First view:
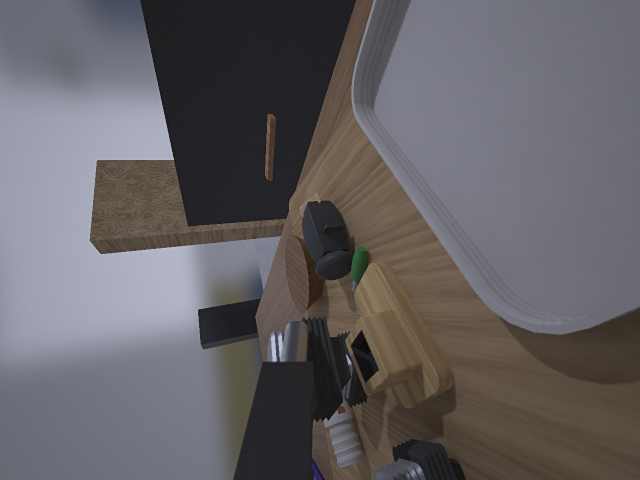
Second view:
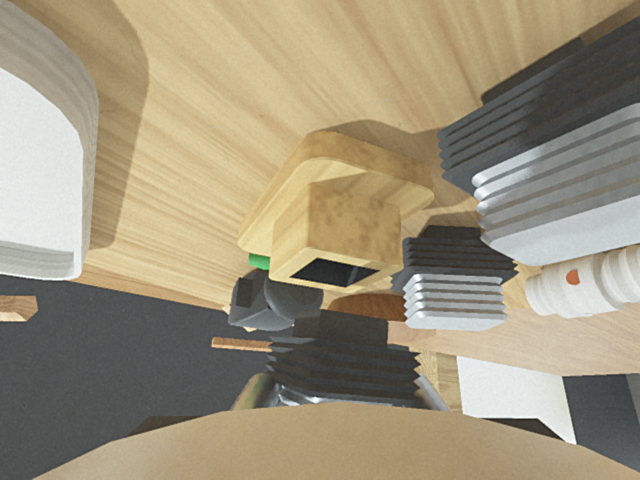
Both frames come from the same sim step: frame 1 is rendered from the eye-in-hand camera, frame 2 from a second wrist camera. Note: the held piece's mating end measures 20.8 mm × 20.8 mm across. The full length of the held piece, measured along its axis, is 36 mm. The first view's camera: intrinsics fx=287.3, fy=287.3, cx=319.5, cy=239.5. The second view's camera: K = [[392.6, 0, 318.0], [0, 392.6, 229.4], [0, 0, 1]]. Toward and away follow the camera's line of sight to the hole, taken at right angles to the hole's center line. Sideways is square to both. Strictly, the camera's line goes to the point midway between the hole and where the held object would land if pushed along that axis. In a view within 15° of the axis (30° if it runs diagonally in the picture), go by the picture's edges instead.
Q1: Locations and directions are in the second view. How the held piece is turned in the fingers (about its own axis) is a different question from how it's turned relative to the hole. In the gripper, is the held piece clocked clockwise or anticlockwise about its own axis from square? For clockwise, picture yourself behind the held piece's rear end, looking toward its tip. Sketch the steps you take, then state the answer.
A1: Across its tip, its midline runs from (308, 310) to (369, 320)
Square in the fingers, that would run from (306, 311) to (373, 319)
So it's rolled about 25° clockwise
Answer: Clockwise
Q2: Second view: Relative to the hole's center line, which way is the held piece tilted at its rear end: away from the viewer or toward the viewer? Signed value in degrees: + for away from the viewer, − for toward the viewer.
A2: 8
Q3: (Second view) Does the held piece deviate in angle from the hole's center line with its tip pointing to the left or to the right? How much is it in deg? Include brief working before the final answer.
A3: Tip at (339, 315)
20 mm back along its center line: (332, 387)
If it were straight, that would be at (339, 388)
The difference has a component of 6.3 px to the left
At about 3.61 px/mm, that's 6.3 / 3.61 = 1.7 mm
Its rear end leans asin(1.7 / 20) = 5° that way, so its tip points to the right
Answer: 5° right
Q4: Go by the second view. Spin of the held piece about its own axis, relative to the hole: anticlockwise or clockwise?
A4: Anticlockwise
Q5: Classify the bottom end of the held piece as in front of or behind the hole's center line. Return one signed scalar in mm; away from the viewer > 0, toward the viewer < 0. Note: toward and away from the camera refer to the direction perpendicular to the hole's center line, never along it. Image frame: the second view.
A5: 0.9
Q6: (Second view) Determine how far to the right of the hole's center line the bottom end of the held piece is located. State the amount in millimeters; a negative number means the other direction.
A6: 2.3
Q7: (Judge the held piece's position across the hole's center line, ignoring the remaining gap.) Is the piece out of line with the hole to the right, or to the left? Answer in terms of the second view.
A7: right
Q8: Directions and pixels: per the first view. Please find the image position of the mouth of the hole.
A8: (363, 356)
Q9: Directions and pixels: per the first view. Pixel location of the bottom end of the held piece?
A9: (341, 364)
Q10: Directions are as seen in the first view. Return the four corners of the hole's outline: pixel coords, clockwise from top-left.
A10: (361, 329), (379, 369), (365, 383), (350, 345)
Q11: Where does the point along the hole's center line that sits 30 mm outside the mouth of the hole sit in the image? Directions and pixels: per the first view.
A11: (310, 371)
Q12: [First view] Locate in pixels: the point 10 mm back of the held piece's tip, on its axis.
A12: (322, 366)
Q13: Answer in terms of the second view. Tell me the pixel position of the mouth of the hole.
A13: (332, 274)
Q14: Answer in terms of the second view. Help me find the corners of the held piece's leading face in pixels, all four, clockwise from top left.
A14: (297, 312), (321, 308), (386, 319), (354, 321)
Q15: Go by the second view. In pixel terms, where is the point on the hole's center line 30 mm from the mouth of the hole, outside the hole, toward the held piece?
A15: (330, 378)
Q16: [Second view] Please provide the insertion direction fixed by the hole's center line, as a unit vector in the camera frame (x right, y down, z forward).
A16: [0.03, -0.91, 0.42]
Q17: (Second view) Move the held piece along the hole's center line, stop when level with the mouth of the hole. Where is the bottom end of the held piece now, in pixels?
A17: (340, 275)
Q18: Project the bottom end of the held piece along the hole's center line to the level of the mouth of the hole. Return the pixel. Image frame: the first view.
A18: (362, 358)
